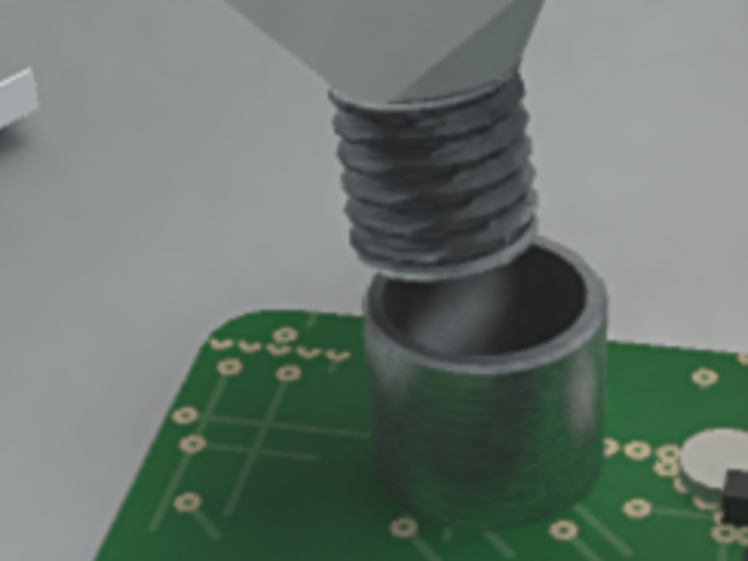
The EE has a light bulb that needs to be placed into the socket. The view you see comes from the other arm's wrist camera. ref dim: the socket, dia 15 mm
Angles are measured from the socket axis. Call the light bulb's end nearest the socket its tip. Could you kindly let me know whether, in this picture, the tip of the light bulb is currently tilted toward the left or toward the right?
The tip is tilted toward the right.

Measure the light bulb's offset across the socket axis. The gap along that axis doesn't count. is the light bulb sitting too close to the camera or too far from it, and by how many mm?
too far from the camera, 1 mm

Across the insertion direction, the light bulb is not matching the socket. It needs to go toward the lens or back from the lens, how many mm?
Toward the lens, 1 mm.

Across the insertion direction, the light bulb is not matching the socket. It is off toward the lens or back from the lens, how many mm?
Back from the lens, 1 mm.

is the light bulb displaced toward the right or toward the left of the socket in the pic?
toward the left

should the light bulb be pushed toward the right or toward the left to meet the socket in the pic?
toward the right

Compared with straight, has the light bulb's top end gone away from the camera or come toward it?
Away

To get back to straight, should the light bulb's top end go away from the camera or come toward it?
Toward
